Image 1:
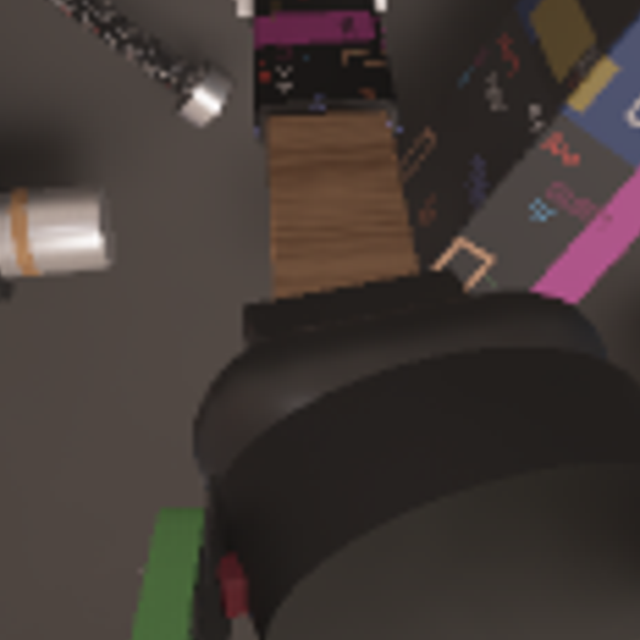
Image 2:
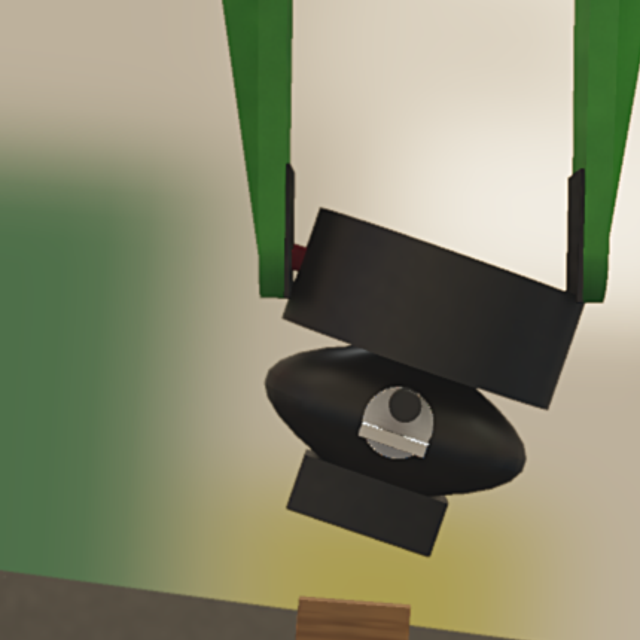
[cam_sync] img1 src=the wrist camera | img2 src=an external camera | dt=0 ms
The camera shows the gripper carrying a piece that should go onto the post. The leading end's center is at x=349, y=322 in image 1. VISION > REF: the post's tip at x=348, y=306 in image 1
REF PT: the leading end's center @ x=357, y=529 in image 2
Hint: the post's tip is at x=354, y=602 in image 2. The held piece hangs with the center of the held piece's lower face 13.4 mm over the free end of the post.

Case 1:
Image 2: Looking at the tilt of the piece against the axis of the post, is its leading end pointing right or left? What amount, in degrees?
Left, 14°

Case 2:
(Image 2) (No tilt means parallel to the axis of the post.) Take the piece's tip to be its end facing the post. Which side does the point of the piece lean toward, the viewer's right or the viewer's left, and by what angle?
The viewer's left, 14°

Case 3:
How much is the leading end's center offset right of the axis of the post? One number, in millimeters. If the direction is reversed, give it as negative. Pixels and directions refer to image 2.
-0.6

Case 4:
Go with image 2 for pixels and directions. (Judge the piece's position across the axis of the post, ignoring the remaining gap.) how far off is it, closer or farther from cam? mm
farther, 5.5 mm

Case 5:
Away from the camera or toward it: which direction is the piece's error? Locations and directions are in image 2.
Away from the camera.

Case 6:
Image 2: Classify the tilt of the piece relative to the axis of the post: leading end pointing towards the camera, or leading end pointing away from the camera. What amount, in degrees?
Away, 1°
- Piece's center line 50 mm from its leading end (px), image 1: x=487, y=546
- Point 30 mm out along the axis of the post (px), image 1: x=362, y=424
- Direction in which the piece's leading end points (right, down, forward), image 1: [-0.31, -0.62, 0.72]
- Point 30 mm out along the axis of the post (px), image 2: x=367, y=448
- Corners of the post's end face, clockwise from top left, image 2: x=299, y=595, x=410, y=604, x=411, y=608, x=298, y=599
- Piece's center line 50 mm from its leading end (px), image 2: x=440, y=290
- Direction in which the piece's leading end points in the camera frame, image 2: [-0.33, 0.94, 0.03]
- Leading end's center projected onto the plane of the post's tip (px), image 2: x=352, y=596
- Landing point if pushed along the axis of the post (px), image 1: x=343, y=273
